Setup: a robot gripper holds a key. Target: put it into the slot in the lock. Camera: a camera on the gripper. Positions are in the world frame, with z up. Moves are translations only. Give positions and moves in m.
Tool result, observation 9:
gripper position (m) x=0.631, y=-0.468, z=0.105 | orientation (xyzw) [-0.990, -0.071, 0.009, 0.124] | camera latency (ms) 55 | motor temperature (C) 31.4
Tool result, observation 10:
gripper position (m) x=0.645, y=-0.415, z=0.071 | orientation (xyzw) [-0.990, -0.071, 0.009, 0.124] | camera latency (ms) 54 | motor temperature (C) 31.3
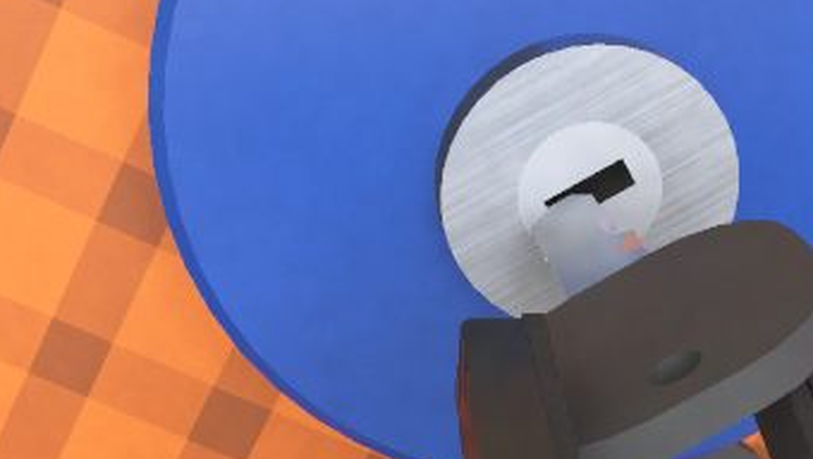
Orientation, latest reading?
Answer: [-0.990, -0.071, 0.009, 0.124]

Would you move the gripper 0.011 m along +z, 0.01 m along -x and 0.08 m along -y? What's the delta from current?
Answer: x=-0.010, y=-0.080, z=0.011

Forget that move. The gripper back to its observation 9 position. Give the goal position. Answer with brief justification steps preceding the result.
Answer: Now at x=0.645, y=-0.415, z=0.071
Move by x=-0.014, y=-0.053, z=0.034
x: 0.645 - 0.014 = 0.631
y: -0.415 - 0.053 = -0.468
z: 0.071 + 0.034 = 0.105
So: x=0.631, y=-0.468, z=0.105
